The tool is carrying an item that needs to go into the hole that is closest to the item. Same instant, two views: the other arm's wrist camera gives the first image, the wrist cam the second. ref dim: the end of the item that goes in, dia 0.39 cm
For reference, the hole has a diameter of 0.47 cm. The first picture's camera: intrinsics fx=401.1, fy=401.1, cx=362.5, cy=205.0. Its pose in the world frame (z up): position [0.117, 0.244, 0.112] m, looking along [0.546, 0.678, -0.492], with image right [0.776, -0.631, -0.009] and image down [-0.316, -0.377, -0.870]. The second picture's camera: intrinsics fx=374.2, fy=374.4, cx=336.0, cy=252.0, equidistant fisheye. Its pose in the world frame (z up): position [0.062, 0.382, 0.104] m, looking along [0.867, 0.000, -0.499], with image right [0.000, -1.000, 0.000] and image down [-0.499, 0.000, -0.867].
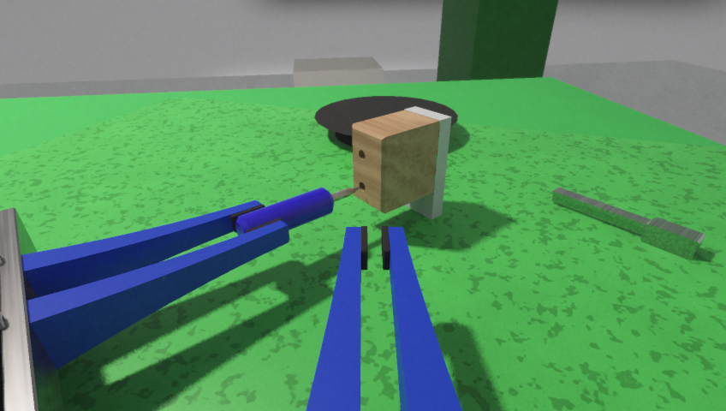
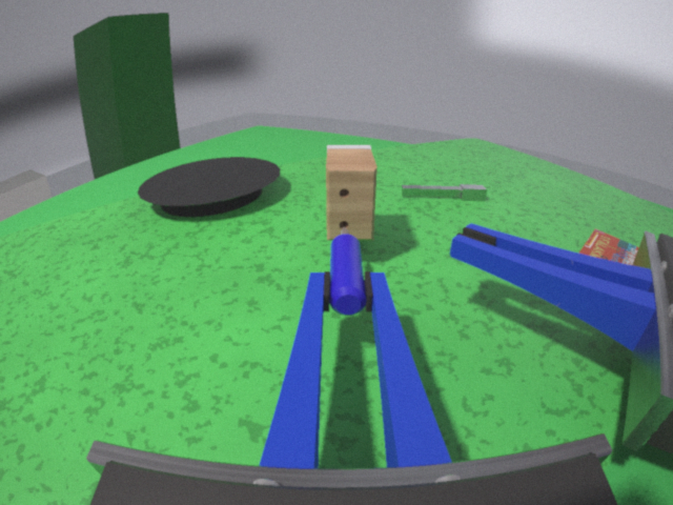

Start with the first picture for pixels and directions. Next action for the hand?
It's lined up and straight, so push it straight in.
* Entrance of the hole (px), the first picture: (362, 186)
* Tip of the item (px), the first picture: (358, 188)
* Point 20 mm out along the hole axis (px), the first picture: (327, 199)
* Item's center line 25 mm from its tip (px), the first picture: (315, 204)
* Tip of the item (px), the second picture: (344, 227)
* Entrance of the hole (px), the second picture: (343, 225)
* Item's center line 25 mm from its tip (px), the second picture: (345, 253)
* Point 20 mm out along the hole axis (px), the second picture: (344, 245)
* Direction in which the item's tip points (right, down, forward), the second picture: [0.00, -0.50, 0.87]
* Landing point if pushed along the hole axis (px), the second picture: (344, 225)
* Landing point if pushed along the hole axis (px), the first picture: (362, 186)

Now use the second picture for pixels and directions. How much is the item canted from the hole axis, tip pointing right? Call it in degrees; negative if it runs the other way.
0
